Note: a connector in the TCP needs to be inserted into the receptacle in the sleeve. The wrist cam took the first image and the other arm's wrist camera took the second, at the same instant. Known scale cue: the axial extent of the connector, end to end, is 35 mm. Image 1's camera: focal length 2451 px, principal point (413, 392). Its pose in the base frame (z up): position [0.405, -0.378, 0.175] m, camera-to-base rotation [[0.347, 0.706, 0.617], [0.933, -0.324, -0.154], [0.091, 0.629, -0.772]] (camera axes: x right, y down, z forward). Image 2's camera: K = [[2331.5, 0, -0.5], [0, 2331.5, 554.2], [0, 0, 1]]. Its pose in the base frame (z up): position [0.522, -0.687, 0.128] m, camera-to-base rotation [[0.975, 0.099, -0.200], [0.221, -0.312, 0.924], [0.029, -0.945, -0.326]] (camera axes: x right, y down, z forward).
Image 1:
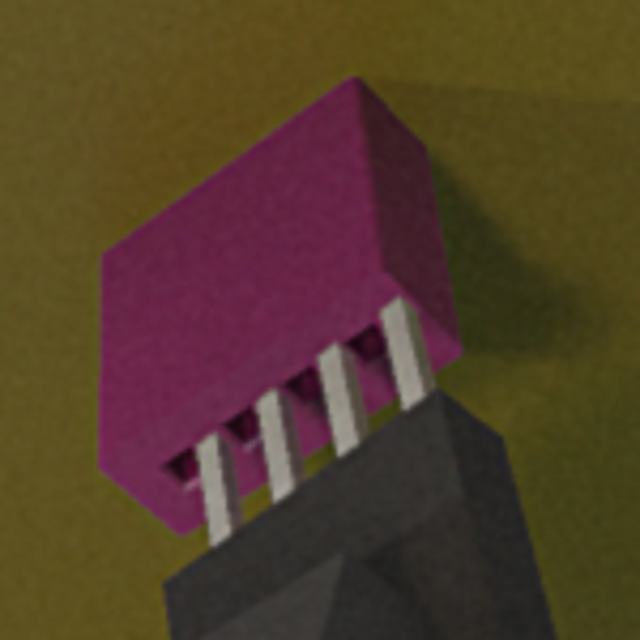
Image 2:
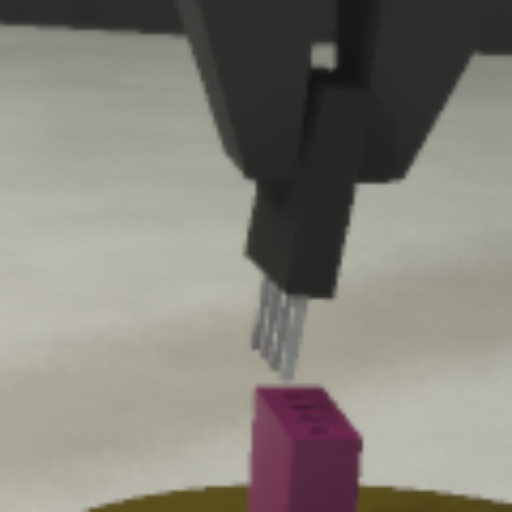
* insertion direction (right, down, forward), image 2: [-0.03, 0.94, 0.33]
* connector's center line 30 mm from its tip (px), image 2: (317, 121)
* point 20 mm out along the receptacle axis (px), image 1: (295, 626)
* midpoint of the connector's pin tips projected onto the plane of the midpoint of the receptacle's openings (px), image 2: (267, 400)
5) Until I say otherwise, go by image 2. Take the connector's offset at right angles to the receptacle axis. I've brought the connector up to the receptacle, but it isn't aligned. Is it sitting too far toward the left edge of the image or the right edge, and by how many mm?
The left edge, 5 mm
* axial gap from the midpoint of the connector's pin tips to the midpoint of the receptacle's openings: 5 mm
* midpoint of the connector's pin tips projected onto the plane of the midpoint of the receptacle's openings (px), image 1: (300, 332)
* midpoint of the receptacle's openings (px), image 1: (278, 408)
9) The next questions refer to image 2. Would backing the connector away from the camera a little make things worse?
Yes
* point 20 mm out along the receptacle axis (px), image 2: (319, 249)
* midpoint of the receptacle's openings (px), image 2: (306, 411)
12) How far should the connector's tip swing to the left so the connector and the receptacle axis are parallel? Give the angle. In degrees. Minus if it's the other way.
-6.9
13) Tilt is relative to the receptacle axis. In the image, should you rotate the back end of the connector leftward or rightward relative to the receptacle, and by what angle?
Leftward, 6.9°
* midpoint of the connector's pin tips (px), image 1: (304, 378)
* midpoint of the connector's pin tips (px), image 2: (270, 363)
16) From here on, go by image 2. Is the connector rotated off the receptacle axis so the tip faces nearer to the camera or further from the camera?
nearer
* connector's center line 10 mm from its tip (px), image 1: (327, 496)
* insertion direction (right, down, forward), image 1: [-0.09, -0.63, 0.77]
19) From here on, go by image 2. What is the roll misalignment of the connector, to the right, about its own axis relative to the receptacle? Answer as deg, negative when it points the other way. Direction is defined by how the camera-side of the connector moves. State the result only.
3.0
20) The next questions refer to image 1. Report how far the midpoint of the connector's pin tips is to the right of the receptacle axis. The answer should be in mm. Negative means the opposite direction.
2
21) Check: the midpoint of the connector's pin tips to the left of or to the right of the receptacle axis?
right
